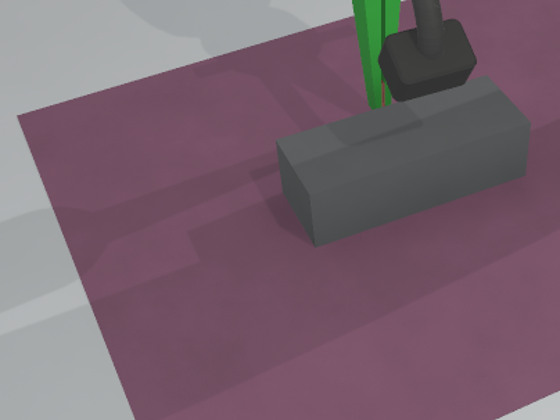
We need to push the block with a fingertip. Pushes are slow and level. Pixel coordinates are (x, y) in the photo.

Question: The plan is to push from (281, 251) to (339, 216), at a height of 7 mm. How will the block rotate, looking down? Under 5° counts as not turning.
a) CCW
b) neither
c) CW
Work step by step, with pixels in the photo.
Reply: In the photo, it goes mostly right.
The center of mass is at (404, 158). Projected to the push's height, it's at (404, 175).
The push's line passes through the center of mass.
Pushing right, through the center of mass, slides it with almost no turn.
Answer: b
